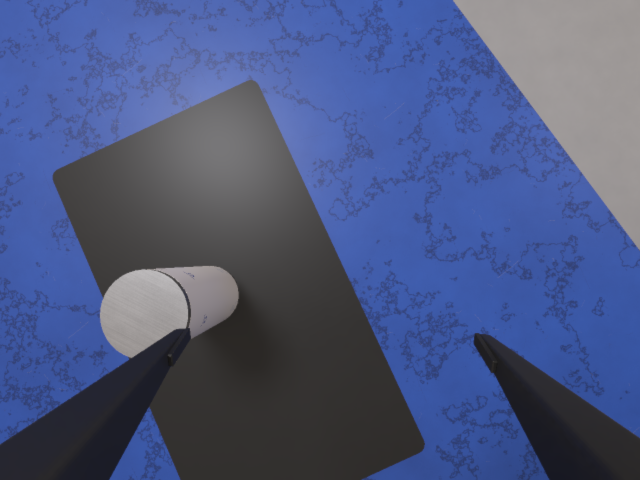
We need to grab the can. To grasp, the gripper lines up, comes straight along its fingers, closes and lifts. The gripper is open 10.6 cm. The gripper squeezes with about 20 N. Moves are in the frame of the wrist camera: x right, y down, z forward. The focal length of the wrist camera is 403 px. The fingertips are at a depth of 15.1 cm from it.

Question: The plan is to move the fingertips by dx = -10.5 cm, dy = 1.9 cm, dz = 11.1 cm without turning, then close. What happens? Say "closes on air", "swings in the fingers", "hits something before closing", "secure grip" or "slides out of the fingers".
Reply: secure grip

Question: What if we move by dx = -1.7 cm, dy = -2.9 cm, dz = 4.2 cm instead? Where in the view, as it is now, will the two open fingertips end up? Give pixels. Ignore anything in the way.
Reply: [183, 253] and [404, 255]

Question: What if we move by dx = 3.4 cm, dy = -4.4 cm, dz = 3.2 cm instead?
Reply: [288, 220] and [522, 223]
